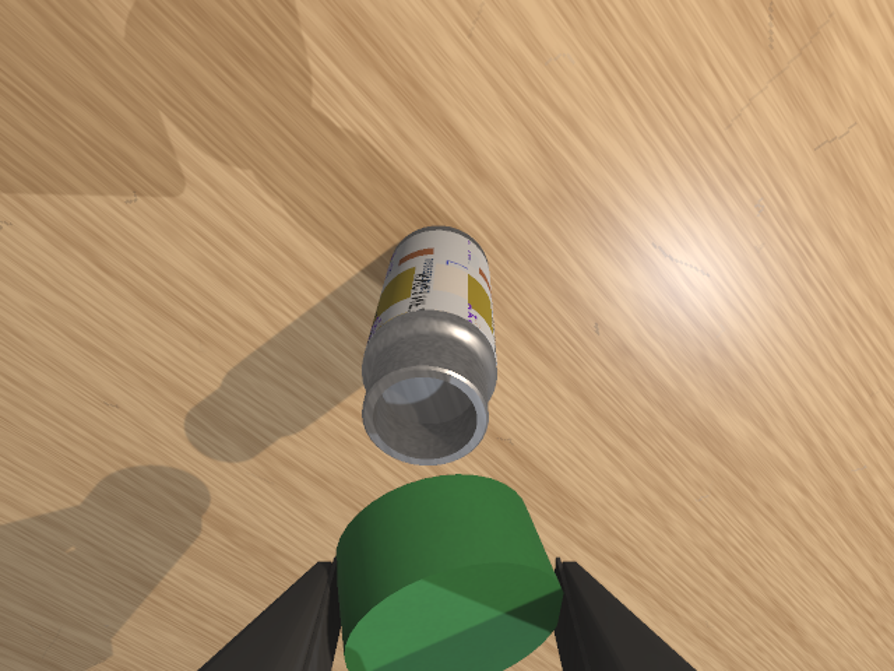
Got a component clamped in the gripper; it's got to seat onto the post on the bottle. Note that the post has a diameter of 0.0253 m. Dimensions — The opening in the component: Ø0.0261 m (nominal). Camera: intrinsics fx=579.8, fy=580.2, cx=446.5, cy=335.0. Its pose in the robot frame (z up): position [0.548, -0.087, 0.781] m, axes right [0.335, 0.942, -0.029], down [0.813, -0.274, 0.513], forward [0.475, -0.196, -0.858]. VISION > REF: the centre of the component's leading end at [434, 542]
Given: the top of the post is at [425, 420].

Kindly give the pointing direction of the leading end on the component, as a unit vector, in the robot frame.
[-0.15, -0.22, -0.96]

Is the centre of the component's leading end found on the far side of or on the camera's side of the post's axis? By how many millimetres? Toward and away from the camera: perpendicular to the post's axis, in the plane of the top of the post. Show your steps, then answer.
Leading end at [434, 542], post at [425, 420]
Gap along the axis ≈ 28.1 mm
Pushed straight on, it lands at [441, 426]
Its miss has a component of 5.5 px away from the camera
Scale that way ≈ 3.93 px/mm
Offset = 5.5 / 3.93 = 1.4 mm
So: 1.4 mm to the far side

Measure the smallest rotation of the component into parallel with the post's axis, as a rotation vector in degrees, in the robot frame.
[13, -9, 0]

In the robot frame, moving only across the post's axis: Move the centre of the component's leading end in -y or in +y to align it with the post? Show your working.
Move right ≈ -3.3 mm, along [0.40, 0.92, 0.00]
Move away from the camera ≈ -1.4 mm, along [0.92, -0.40, 0.00]
y: -3.3 × 0.92 + -1.4 × -0.4 = -2.5 mm
So: -y

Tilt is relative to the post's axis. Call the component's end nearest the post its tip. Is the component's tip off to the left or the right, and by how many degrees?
The left, 15°

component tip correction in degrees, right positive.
15

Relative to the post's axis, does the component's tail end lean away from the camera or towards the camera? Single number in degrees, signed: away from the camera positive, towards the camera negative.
3

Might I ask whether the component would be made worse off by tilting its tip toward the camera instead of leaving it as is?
Yes

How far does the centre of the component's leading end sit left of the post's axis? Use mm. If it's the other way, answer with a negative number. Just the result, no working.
-3.3

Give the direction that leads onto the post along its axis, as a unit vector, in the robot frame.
[0.00, 0.00, -1.00]

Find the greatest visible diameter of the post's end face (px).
122

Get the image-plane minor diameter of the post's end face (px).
95

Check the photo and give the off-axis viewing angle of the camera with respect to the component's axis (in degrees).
55

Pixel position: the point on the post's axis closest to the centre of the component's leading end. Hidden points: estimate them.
[413, 534]
